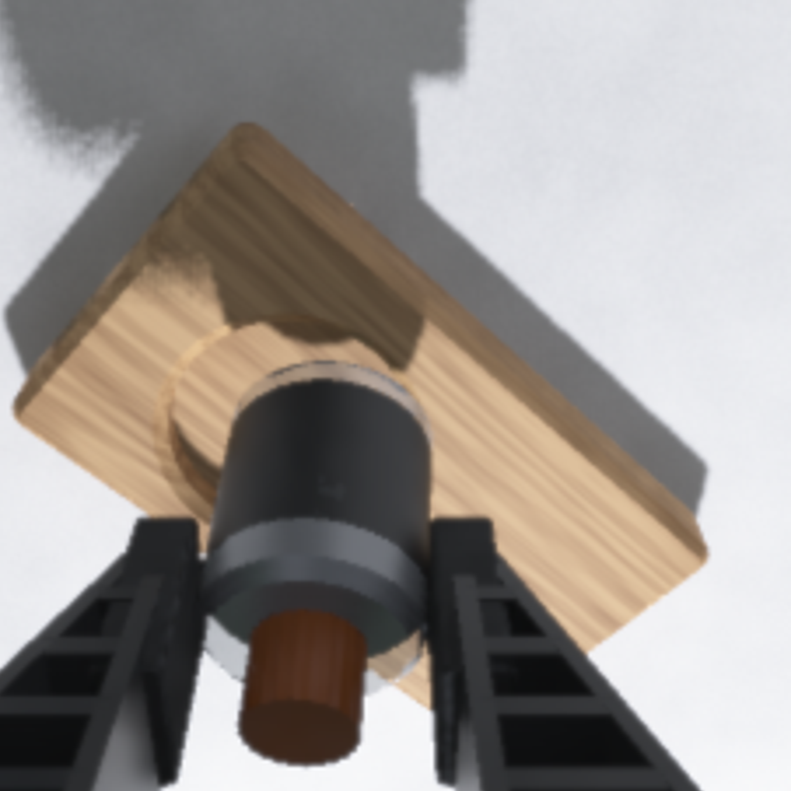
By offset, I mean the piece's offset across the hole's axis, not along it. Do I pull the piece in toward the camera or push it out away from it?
Push it out away from the camera, 8.4 mm.

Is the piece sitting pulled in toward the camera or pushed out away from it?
Pulled in toward the camera, 8.4 mm.

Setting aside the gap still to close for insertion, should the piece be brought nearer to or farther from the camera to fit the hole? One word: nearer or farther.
farther

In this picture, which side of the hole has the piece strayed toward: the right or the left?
It has strayed toward the right.

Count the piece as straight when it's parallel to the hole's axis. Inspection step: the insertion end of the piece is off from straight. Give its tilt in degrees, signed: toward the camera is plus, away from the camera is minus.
13°
